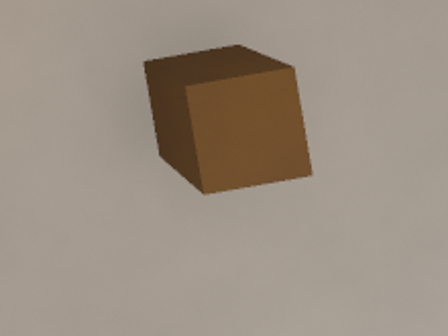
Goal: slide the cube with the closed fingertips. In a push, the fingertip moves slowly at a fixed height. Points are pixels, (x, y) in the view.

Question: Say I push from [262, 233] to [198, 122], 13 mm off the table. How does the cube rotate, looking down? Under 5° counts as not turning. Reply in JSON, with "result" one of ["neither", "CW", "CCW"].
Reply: {"result": "CW"}
